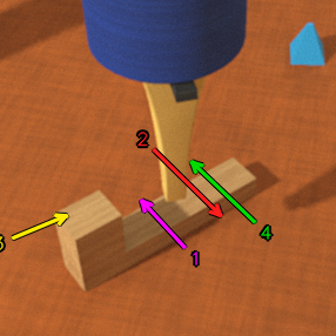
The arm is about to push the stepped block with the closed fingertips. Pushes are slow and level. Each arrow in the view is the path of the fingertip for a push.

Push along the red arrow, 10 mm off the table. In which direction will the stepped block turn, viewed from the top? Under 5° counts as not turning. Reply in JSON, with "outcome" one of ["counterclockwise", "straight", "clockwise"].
{"outcome": "clockwise"}
